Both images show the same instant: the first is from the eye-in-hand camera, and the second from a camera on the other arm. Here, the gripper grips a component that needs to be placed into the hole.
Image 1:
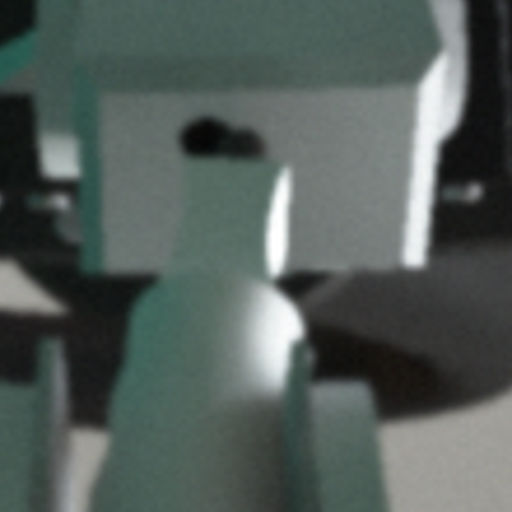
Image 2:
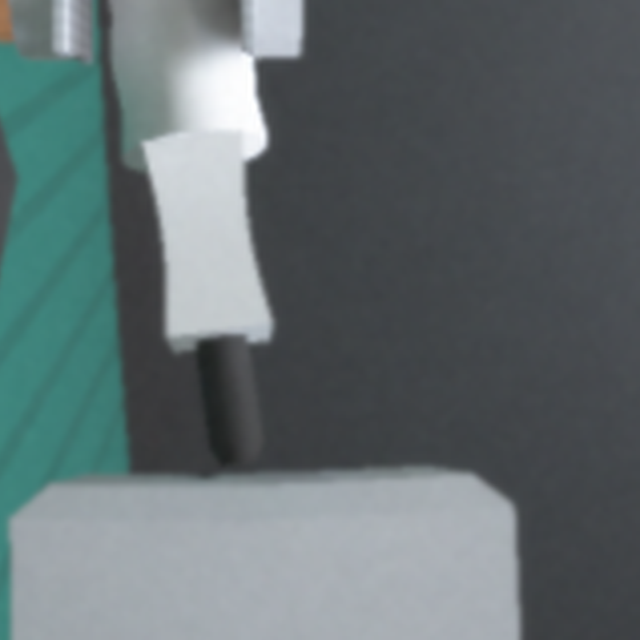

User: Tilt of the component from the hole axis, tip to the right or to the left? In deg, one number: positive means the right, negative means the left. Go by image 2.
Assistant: 7

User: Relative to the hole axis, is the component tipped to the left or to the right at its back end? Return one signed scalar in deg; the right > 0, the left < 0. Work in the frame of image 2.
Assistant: -7

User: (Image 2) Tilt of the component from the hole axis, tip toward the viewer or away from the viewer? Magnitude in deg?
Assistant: 3 degrees toward

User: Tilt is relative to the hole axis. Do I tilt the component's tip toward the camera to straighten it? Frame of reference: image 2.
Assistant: No.
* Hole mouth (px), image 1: (206, 139)
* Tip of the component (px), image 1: (244, 140)
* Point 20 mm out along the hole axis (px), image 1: (212, 311)
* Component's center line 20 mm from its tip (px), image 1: (220, 302)
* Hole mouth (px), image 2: (198, 477)
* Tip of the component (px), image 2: (239, 463)
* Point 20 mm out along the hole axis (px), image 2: (193, 200)
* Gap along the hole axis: 0.09 cm
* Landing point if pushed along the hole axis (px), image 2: (239, 476)
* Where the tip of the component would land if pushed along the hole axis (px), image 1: (243, 133)
